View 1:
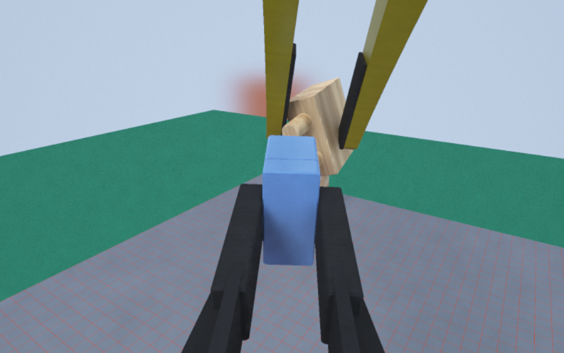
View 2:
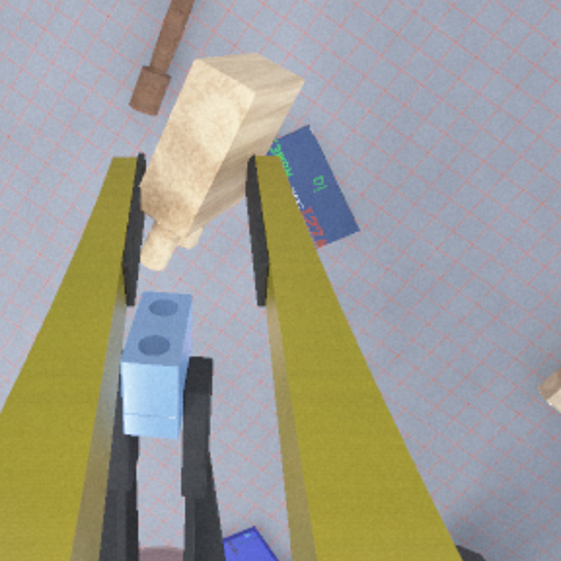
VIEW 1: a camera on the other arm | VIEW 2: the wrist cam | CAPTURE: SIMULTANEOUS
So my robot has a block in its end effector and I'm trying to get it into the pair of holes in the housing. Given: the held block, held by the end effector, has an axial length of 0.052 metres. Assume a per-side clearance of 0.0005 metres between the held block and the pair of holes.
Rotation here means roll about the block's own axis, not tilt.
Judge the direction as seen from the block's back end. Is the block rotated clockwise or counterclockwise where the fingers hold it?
Clockwise
